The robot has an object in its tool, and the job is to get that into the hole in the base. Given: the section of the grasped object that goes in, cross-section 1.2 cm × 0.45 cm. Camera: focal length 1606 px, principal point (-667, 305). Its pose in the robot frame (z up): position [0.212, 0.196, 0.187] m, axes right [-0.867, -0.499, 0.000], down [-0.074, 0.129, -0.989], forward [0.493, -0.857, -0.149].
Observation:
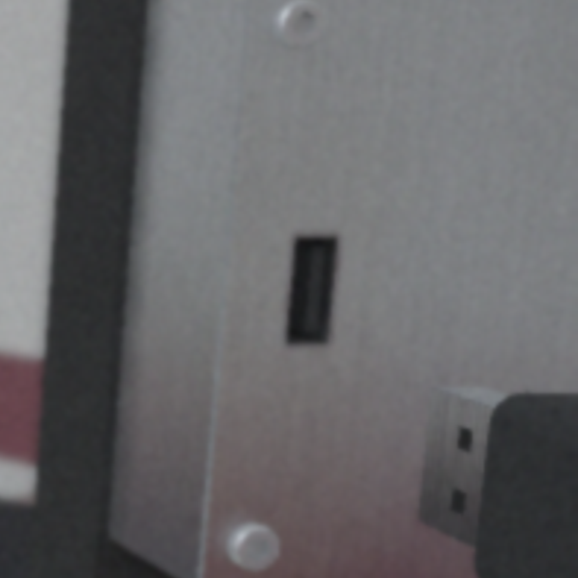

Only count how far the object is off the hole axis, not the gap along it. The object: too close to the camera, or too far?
Too close

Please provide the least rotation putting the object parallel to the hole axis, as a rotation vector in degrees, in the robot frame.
[0, 0, 6]

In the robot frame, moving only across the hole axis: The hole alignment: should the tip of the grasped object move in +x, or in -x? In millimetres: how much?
-x, 11.3 mm

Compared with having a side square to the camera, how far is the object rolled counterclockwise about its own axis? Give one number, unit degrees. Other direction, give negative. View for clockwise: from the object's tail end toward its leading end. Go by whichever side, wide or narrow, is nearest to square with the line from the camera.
22

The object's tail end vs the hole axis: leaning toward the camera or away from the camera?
Toward

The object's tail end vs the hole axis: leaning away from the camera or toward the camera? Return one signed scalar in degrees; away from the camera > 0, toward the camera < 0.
-5

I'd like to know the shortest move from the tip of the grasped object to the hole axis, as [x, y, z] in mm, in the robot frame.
[-11.3, -6.5, 8.2]
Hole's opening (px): (311, 290)
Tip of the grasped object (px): (450, 454)
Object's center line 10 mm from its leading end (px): (523, 484)
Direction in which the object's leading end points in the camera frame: [0.10, -0.15, 0.98]
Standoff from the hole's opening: 42.8 mm
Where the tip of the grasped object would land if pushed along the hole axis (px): (188, 362)
